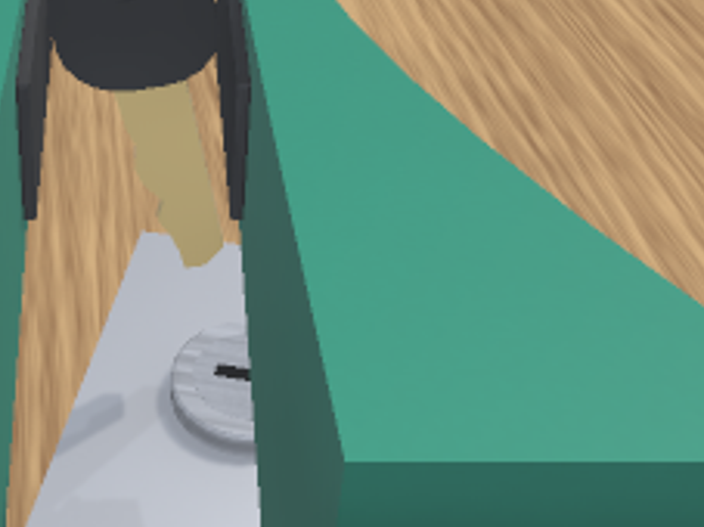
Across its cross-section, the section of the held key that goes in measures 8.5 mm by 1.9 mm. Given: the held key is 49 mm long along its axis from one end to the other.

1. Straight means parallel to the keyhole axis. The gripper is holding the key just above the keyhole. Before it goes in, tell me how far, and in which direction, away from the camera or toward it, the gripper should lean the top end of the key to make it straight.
8.1 degrees, away from the camera

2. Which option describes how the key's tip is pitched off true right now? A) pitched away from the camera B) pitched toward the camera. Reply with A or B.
A

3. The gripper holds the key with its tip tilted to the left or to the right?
The tip is tilted to the right.

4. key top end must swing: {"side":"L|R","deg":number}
{"side":"R","deg":8.4}

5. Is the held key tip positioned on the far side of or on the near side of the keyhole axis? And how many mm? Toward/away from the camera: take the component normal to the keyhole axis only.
Far side, 7.0 mm

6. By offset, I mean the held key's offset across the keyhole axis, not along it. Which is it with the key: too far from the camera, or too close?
Too far from the camera, 7.0 mm.

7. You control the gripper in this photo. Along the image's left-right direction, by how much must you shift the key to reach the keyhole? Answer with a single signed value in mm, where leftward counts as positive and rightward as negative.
-6.7 mm

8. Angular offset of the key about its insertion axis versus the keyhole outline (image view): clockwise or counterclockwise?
counterclockwise

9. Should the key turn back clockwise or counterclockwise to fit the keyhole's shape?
clockwise

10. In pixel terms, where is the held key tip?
(194, 261)

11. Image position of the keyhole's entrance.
(249, 375)

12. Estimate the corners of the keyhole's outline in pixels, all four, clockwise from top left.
(217, 363), (284, 374), (281, 386), (213, 375)

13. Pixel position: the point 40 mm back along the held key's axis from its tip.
(133, 20)

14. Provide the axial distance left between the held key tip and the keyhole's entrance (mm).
12.5 mm

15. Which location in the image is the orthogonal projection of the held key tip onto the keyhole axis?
(248, 299)

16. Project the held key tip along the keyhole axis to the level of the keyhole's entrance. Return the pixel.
(196, 334)
